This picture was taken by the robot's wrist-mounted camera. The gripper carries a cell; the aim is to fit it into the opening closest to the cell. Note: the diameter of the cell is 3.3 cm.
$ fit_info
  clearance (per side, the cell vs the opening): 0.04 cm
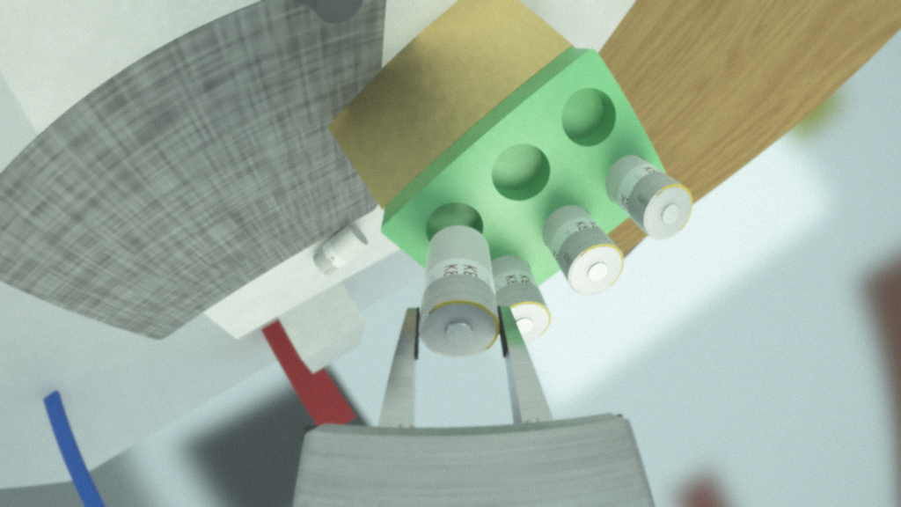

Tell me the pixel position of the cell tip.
(458, 252)
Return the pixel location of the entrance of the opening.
(454, 228)
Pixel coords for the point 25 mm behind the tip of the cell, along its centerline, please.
(458, 279)
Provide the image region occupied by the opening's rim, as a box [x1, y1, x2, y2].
[425, 202, 483, 253]
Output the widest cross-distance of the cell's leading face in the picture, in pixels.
61
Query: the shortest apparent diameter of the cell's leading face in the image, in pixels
51
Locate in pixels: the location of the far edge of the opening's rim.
(459, 253)
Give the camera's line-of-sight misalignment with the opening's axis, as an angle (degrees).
29
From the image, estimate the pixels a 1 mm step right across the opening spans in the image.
1.7
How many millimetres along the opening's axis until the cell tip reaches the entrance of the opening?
18.5 mm
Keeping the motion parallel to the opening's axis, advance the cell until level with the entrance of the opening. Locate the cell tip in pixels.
(455, 235)
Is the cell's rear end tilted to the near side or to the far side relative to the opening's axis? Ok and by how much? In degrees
1° to the near side
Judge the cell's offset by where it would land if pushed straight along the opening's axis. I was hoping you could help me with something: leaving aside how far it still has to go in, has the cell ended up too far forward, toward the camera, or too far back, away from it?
back
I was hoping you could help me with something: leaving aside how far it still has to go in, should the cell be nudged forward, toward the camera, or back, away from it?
forward
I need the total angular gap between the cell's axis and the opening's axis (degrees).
6
